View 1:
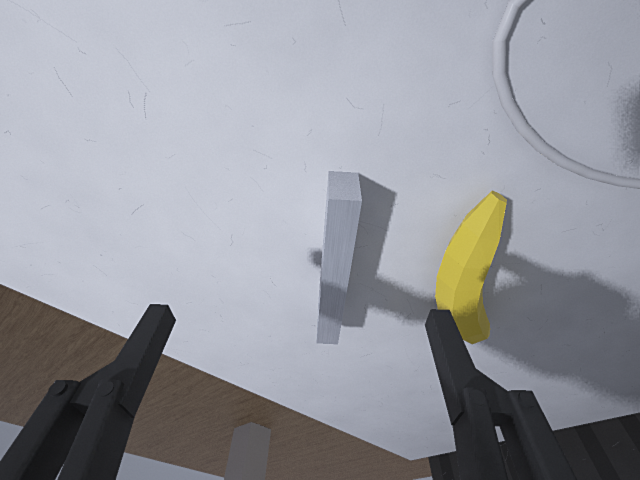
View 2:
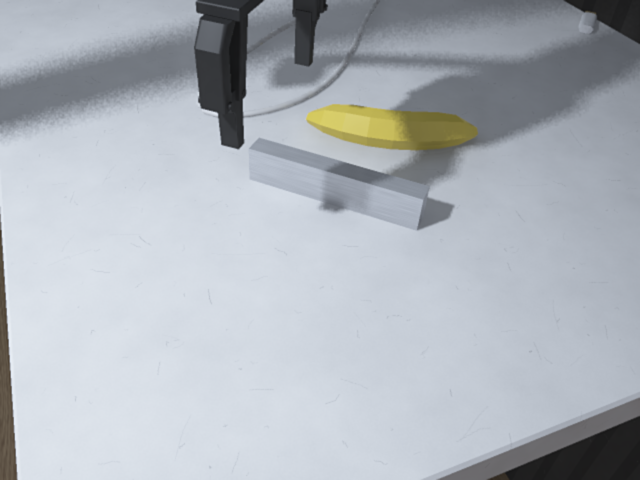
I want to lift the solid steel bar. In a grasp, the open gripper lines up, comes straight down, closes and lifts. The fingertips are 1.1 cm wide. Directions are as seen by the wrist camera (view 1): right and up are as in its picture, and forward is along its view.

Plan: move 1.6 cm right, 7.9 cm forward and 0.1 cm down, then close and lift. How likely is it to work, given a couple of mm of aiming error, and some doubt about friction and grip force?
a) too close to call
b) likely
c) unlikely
b
